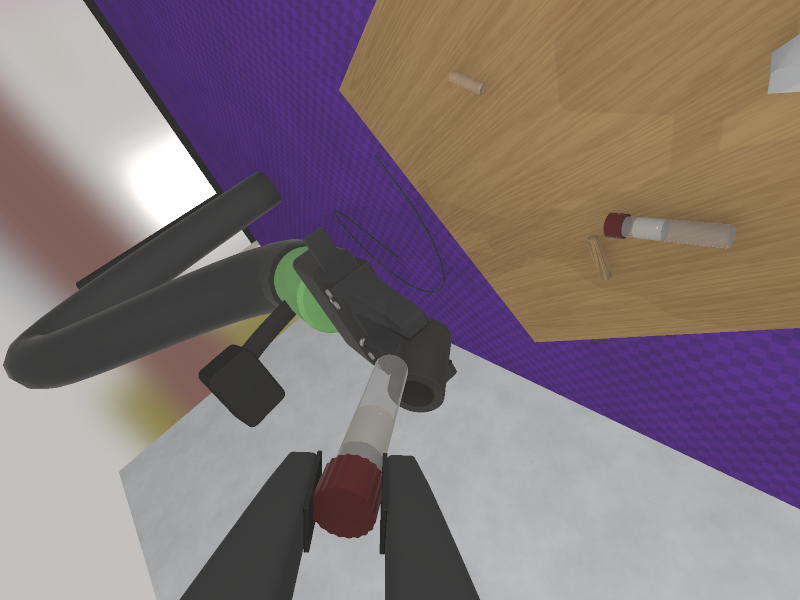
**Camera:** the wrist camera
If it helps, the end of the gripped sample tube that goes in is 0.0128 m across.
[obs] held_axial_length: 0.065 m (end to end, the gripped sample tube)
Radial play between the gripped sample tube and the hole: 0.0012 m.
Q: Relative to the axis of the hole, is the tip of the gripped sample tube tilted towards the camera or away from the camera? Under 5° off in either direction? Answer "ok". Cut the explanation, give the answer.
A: Away
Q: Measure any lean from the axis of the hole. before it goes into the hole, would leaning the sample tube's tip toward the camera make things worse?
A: no
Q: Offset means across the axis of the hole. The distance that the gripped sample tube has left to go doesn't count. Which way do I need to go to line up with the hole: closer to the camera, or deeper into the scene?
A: Deeper into the scene.
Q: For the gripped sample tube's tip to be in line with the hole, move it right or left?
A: Right
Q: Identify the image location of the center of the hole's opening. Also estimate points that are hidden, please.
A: (415, 394)
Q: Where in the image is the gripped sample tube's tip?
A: (391, 368)
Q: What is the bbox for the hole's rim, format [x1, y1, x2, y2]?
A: [396, 381, 434, 406]
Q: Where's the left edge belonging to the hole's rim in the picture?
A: (397, 389)
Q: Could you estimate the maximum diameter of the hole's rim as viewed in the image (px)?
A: 38
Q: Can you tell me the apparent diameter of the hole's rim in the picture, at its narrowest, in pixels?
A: 25
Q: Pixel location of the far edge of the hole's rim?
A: (412, 405)
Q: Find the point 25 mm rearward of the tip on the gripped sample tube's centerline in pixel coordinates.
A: (377, 409)
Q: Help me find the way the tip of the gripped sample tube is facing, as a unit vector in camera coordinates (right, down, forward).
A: [0.17, -0.36, 0.92]
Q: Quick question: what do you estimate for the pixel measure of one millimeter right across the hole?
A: 2.5
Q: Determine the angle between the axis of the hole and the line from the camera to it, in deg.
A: 50.1
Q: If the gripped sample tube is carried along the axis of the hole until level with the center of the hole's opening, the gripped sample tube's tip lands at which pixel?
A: (392, 365)
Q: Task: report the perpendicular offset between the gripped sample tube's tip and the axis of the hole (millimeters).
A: 17.2
